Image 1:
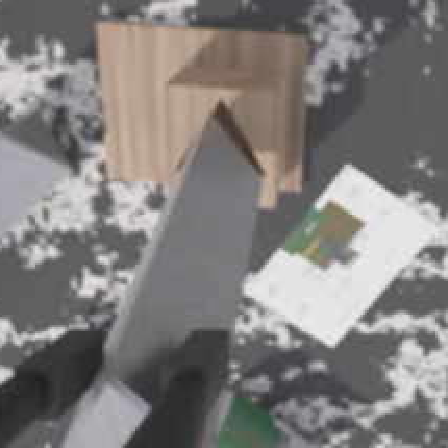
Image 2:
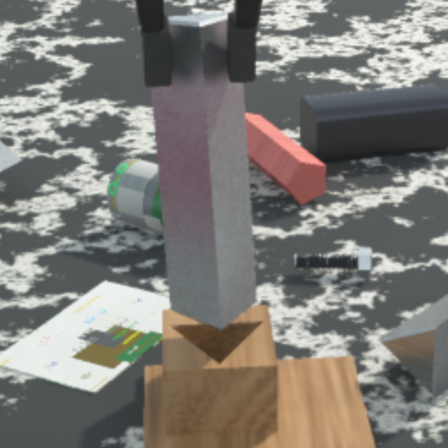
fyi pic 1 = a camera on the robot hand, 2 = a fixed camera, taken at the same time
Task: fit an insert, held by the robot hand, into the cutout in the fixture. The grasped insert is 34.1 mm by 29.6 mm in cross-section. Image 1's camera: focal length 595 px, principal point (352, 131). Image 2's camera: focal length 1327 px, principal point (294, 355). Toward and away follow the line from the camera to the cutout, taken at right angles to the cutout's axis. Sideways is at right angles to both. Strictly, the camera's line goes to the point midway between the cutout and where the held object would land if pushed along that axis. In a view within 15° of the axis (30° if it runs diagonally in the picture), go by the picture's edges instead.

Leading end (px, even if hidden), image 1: (216, 157)
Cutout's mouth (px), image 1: (221, 148)
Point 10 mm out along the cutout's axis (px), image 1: (215, 158)
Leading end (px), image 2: (216, 316)
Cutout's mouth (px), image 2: (217, 336)
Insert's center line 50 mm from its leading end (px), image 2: (207, 188)
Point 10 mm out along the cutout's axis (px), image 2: (216, 313)
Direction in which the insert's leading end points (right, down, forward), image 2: [0.05, 0.94, 0.35]
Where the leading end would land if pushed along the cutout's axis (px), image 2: (217, 336)
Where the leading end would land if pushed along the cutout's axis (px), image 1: (221, 148)

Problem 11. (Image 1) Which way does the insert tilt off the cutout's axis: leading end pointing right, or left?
Left

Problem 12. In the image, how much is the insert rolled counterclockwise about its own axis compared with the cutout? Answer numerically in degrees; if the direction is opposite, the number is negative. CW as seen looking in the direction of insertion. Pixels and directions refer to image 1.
+4

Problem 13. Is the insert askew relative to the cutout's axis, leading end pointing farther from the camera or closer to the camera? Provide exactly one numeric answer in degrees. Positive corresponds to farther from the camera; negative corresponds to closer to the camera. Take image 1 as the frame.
-8

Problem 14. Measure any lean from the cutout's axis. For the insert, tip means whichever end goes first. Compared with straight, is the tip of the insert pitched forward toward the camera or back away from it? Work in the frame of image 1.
The tip is pitched forward toward the camera.

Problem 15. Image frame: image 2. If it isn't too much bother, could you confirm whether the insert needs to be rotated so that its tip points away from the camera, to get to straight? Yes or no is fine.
Yes
